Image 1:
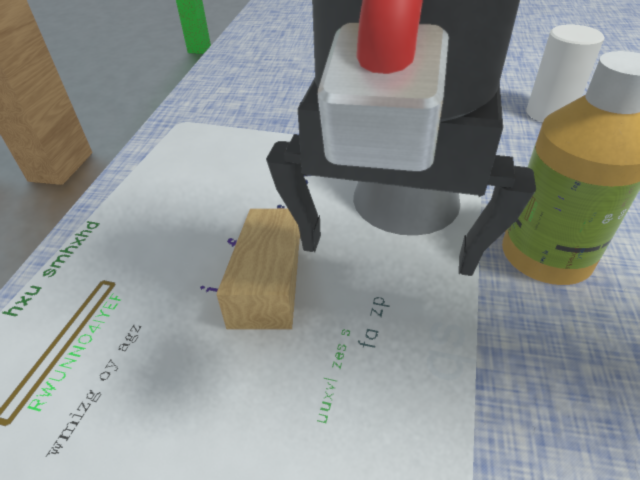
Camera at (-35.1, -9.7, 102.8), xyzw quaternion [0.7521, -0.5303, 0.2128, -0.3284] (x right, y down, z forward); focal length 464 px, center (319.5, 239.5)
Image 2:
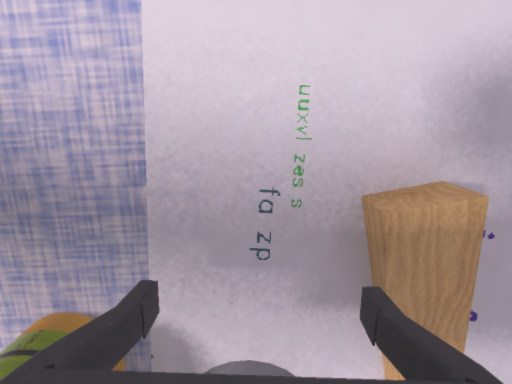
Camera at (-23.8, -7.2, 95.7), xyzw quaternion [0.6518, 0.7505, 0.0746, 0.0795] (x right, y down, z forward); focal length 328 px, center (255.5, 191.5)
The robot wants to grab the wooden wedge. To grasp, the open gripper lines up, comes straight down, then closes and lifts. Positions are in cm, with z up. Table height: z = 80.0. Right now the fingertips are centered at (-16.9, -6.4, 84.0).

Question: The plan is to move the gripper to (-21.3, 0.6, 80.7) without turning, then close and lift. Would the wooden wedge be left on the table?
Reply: No.

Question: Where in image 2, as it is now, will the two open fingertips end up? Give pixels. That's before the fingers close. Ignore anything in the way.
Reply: (337, 195) and (509, 199)

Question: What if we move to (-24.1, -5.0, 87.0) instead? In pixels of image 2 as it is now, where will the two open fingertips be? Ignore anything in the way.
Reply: (197, 114) and (506, 120)

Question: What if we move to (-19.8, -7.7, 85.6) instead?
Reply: (110, 237) and (352, 244)
